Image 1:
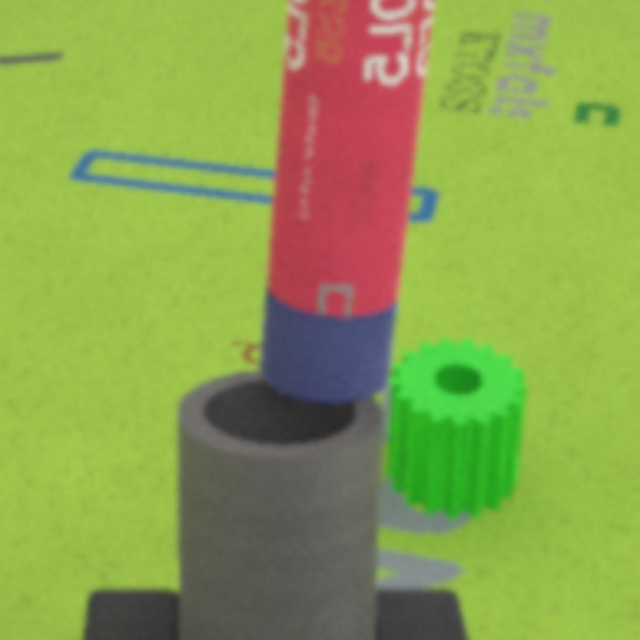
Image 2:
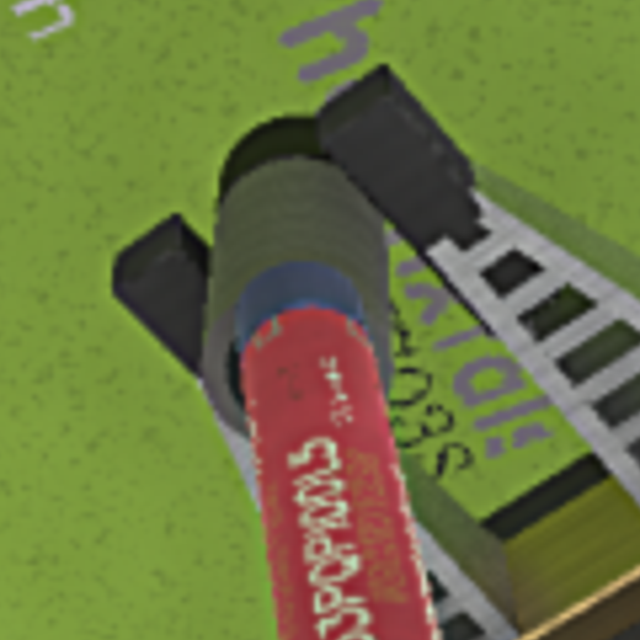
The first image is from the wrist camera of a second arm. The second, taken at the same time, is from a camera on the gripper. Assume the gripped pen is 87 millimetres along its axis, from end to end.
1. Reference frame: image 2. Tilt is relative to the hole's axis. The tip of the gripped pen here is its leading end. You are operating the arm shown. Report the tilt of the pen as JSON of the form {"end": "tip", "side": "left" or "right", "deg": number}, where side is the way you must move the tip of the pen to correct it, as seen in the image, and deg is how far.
{"end": "tip", "side": "right", "deg": 6}
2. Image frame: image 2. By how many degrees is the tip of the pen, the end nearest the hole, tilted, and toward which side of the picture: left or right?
6° to the left
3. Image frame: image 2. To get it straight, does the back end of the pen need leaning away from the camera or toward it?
Toward the camera
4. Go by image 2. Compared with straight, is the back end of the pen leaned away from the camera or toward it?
Away from the camera
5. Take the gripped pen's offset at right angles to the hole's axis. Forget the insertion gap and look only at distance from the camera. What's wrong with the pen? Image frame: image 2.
Too close to the camera.
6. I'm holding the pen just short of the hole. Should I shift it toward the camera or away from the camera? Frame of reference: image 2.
I should shift it away from the camera.
